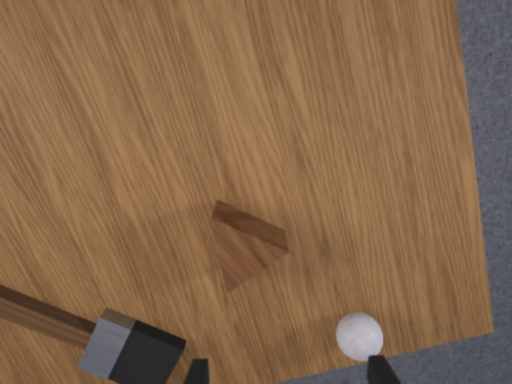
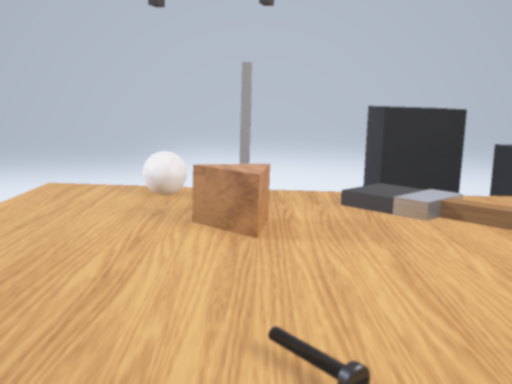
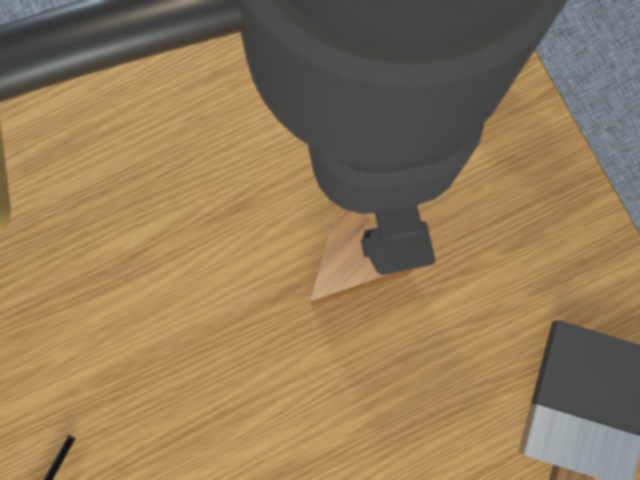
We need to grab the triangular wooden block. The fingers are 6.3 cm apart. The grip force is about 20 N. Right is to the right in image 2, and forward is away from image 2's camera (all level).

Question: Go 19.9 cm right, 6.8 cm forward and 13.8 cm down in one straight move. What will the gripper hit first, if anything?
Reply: The paintbrush
